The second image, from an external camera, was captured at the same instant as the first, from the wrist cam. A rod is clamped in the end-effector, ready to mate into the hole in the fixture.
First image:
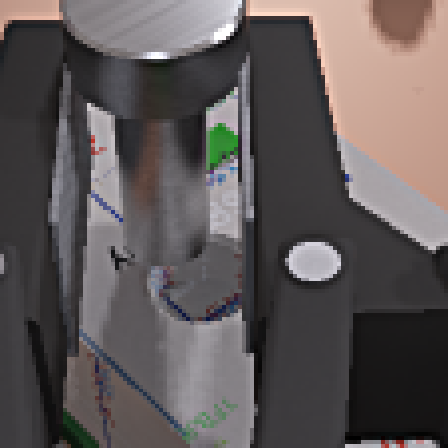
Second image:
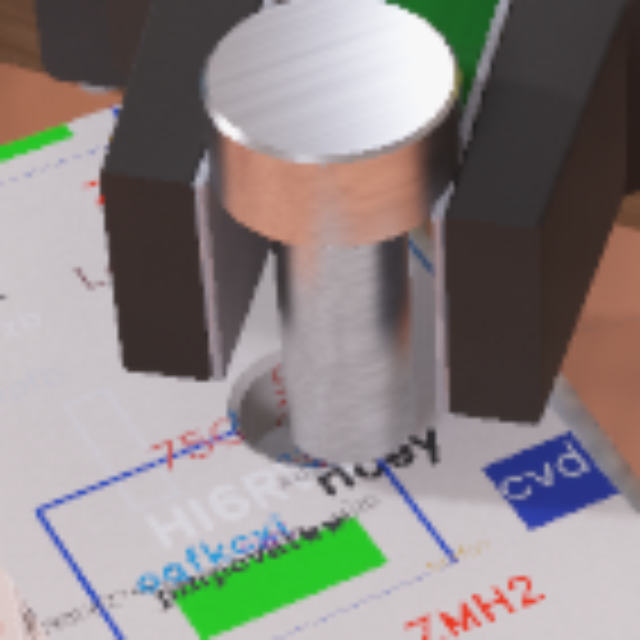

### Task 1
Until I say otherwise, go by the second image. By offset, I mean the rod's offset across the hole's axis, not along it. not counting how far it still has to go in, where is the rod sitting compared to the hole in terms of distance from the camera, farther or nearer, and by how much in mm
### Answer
nearer, 5.0 mm
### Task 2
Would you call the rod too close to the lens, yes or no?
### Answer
Yes
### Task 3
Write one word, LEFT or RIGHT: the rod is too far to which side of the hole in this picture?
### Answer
RIGHT
